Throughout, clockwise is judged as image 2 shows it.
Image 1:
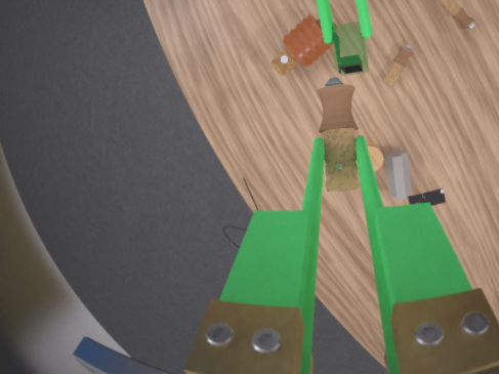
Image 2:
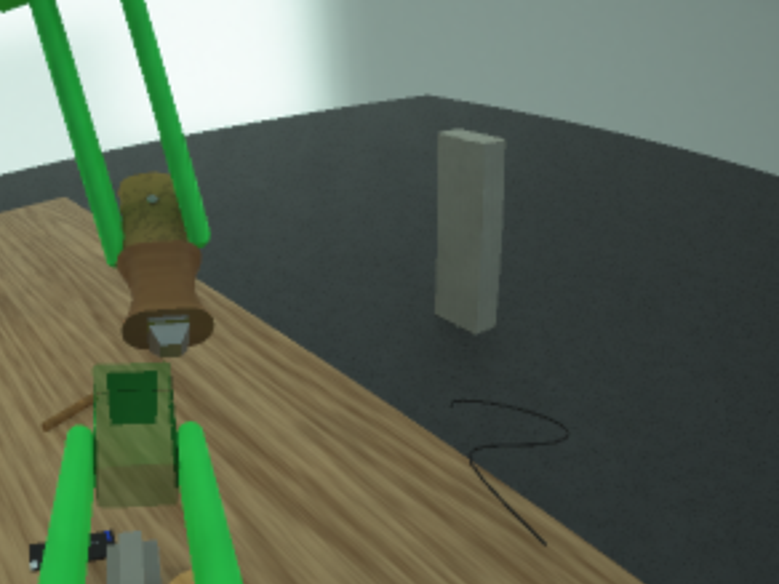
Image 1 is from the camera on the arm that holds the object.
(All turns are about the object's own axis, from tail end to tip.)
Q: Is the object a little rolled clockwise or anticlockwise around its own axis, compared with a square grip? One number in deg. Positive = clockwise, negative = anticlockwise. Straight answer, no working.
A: 15
